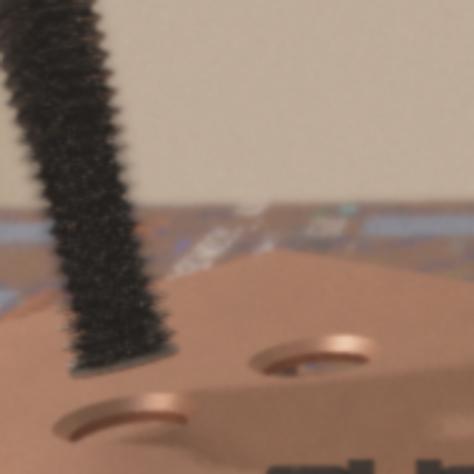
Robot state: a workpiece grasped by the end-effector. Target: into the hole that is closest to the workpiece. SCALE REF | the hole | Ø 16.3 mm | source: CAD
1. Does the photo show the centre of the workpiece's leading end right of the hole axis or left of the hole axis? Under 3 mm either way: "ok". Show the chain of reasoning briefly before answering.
Tip at (125, 365), hole at (127, 417)
Gap along the axis ≈ 7.5 mm
Pushed straight in, it lands at (133, 418)
Its miss has a component of 5.7 px right
Scale that way ≈ 7.49 px/mm
Offset = 5.7 / 7.49 = 0.8 mm
So: ok
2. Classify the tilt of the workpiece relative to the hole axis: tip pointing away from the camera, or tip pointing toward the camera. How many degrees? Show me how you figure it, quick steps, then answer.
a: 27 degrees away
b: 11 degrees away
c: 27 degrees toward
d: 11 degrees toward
If it were straight, the workpiece would be seen about 74° from end-on
It's seen about 85° from end-on
Its back end leans 85 - 74 = 11° away from the camera, so its tip points toward the camera
So: d
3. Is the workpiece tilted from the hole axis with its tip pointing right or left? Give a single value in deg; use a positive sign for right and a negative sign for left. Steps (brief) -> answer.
Tip at (125, 365)
30 mm back along its center line: (74, 148)
If it were straight, that would be at (95, 146)
The difference has a component of 20.9 px left
At about 7.68 px/mm, that's 20.9 / 7.68 = 2.7 mm
Its back end leans asin(2.7 / 30) = 5° that way, so its tip points right
So: 5
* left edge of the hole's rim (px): (66, 427)
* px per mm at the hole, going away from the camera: 2.2
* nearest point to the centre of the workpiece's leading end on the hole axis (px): (120, 365)
